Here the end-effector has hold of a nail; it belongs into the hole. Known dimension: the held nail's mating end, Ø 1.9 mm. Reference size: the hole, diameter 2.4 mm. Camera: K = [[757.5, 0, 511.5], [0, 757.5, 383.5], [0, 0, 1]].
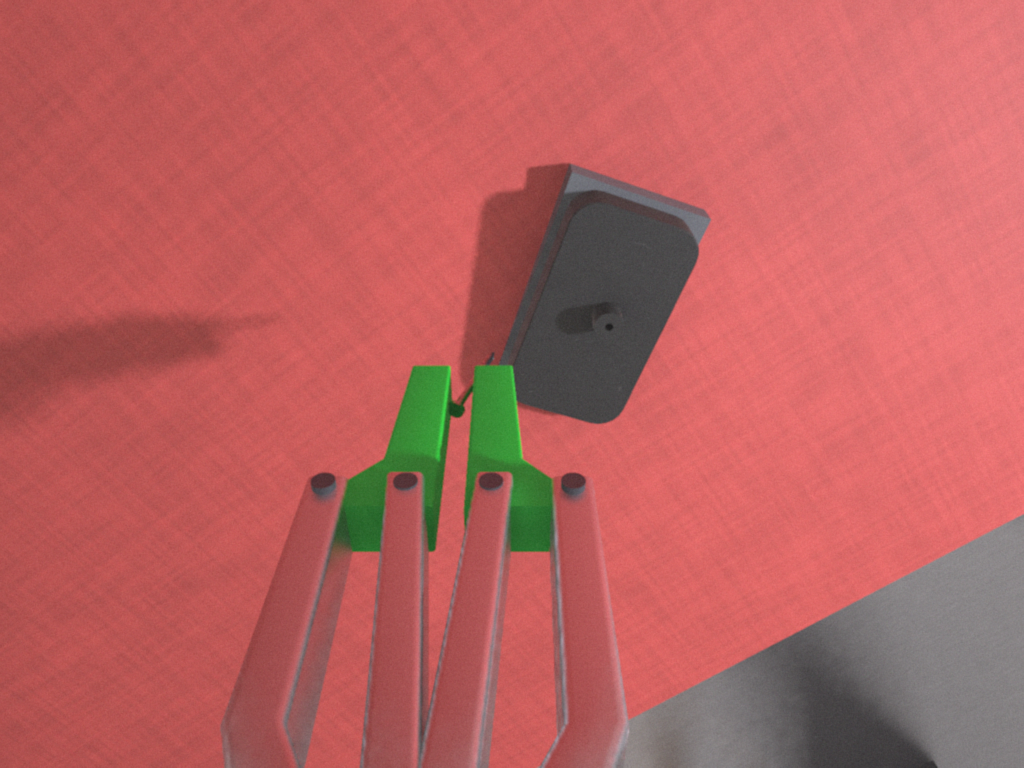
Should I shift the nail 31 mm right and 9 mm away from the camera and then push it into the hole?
No. Tilt the nail's tail end 18.3 degrees right, pivoting on its leading end. Then make that move, and push it straight in.
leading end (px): [494, 351]
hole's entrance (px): [609, 327]
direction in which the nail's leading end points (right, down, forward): [0.31, -0.53, 0.79]
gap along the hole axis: 23 mm
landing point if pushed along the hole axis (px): [495, 311]
